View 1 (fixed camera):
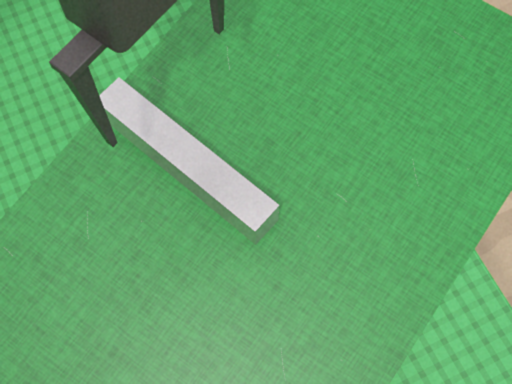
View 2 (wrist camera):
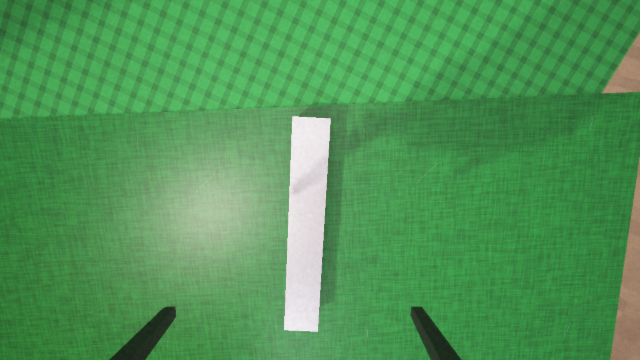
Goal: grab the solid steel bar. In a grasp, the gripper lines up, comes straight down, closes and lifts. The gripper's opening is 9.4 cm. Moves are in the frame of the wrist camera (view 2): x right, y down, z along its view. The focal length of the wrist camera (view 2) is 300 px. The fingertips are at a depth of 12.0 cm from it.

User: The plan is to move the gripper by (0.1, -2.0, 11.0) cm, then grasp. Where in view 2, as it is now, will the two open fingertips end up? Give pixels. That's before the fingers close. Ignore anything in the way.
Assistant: (245, 222) and (368, 222)

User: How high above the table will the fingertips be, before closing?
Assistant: 1.2 cm

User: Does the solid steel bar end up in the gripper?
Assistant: Yes.
